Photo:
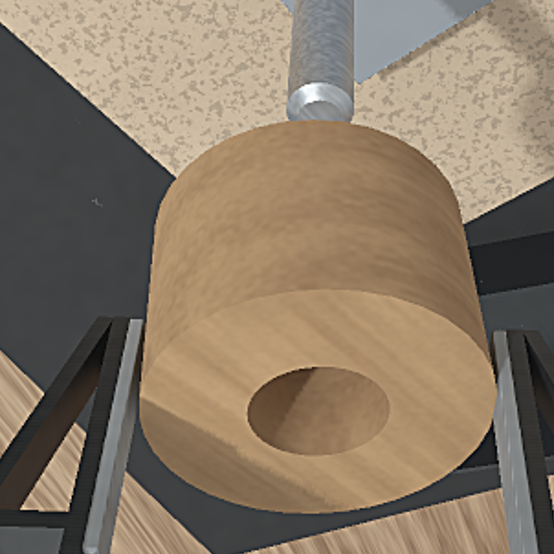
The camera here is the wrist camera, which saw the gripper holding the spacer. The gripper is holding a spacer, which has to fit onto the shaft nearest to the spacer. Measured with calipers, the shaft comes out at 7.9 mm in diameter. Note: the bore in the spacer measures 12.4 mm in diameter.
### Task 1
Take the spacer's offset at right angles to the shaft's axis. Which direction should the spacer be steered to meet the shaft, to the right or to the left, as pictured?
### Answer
It should be steered to the right.
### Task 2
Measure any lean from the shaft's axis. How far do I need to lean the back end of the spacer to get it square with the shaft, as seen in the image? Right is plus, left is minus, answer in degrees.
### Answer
-4°
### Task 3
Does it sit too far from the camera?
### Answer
No.
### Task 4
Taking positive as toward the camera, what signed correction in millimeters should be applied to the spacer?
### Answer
-0.8 mm
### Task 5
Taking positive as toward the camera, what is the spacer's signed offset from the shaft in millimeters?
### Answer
+0.8 mm
